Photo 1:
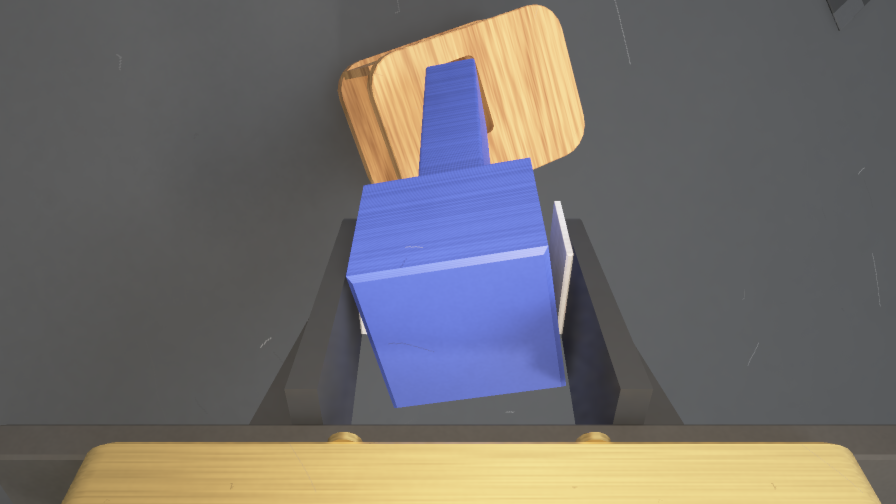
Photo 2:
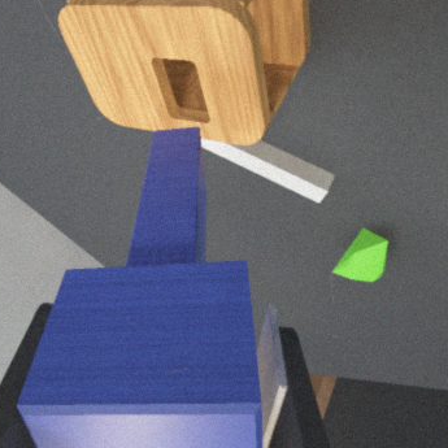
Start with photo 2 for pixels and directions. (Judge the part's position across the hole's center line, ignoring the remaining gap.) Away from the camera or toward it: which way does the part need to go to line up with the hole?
away

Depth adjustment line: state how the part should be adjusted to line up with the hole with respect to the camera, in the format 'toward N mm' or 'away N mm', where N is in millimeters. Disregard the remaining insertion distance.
away 4.9 mm

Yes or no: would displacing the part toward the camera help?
No

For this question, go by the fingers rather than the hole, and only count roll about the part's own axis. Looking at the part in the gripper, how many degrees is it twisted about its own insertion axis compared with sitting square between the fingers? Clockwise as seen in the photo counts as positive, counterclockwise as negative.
-11°

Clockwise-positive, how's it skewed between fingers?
-11°

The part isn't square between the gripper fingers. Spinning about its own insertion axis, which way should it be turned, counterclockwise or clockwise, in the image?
clockwise

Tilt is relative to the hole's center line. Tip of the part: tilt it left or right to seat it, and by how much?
Right by 11°

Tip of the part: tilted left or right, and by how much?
Left by 11°

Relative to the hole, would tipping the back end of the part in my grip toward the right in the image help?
No

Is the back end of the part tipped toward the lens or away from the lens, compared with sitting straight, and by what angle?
Toward the lens, 31°

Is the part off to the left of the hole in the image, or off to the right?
It's off to the right.

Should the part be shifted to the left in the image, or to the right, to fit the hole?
It should be shifted to the left.

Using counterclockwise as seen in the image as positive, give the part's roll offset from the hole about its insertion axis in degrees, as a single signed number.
-3
